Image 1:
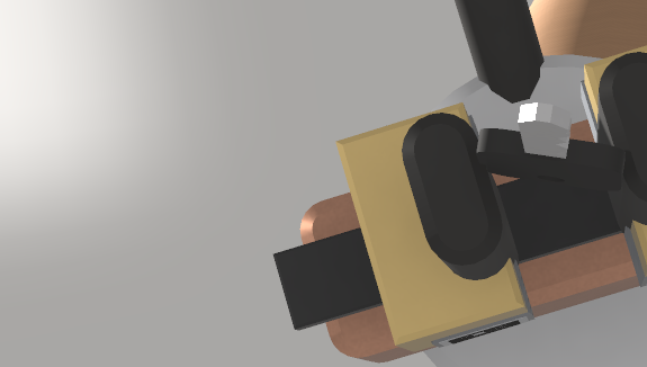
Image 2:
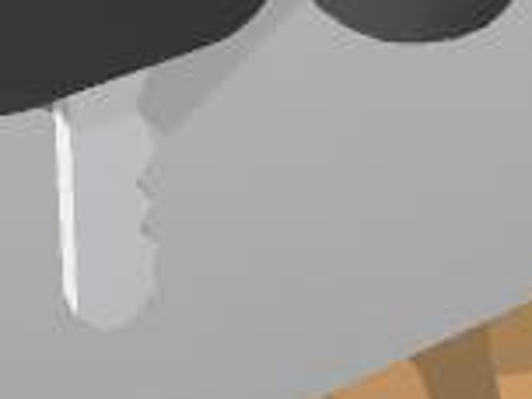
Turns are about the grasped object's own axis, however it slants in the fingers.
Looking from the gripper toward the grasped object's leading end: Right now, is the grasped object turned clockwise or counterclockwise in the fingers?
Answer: counterclockwise

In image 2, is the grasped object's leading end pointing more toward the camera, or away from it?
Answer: away

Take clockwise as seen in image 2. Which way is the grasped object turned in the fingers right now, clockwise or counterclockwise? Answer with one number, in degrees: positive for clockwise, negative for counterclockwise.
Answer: -25.8
